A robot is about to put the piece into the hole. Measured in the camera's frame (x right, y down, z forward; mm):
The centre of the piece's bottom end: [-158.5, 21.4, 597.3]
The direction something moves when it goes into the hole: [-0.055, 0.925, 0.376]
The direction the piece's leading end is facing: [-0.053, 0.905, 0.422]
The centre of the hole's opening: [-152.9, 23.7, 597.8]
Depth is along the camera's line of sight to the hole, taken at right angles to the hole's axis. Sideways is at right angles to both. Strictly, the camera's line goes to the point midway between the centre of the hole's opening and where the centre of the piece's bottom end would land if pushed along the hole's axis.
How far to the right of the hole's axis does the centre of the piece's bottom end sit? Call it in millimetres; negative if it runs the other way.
-5.4
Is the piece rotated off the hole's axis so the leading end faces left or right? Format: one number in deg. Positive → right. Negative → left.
0.8
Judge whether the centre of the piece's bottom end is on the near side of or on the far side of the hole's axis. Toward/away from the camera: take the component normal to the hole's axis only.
far side
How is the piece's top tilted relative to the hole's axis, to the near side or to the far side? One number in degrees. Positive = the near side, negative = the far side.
2.8
